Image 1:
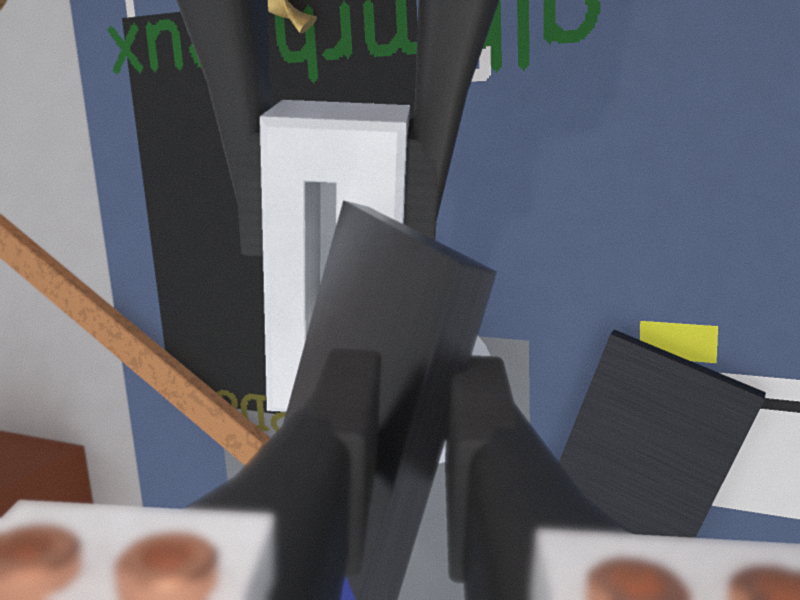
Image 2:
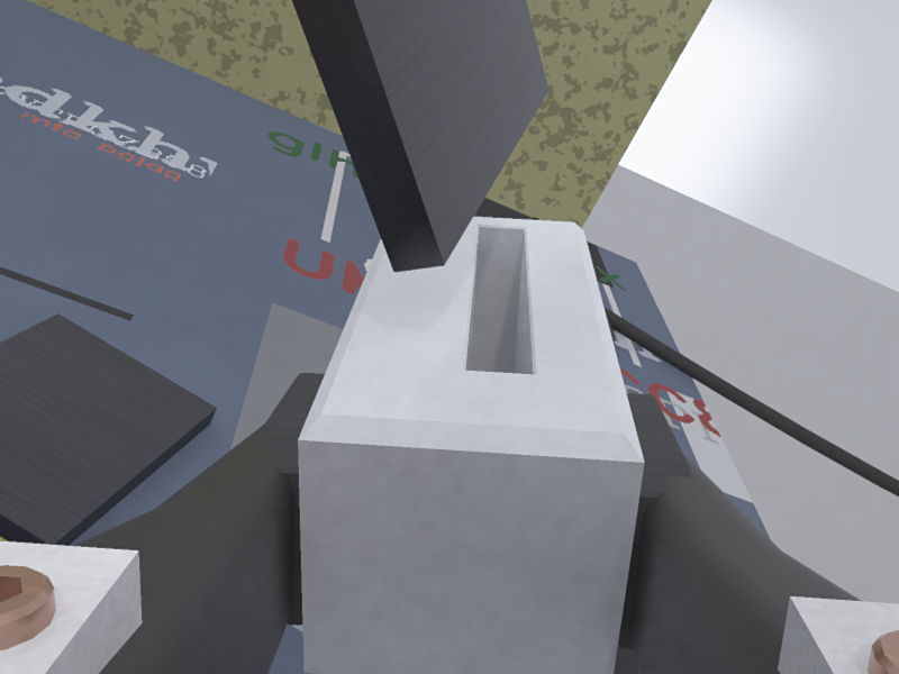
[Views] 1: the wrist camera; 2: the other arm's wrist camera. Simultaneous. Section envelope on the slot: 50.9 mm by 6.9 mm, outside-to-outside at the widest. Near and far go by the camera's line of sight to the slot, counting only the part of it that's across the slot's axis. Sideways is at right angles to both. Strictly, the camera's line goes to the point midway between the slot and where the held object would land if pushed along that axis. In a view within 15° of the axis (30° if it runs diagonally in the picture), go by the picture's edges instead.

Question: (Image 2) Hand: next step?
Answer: Tilt the held plate's tail end 19° to the right and 8° further from the camera, pivoting on its leading end. Twist it 15° anticlockwise, as seen from its tail end. Move the held plate 3 mm to the right. Then push it straight in.
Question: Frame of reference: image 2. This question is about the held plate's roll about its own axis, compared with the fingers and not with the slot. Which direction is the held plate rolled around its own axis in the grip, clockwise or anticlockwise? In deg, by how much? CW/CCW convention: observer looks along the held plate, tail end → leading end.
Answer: Clockwise, 14°
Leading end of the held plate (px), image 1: (324, 318)
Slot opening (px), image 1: (320, 293)
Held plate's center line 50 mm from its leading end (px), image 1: (392, 402)
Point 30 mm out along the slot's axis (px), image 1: (299, 348)
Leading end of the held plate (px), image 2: (484, 167)
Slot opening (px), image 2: (500, 284)
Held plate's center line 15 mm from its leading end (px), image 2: (447, 45)
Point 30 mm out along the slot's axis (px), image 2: (517, 35)
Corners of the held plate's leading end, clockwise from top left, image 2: (511, 99), (549, 91), (445, 266), (394, 273)
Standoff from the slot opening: 15 mm
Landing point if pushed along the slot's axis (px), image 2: (477, 283)
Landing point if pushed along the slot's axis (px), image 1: (332, 293)
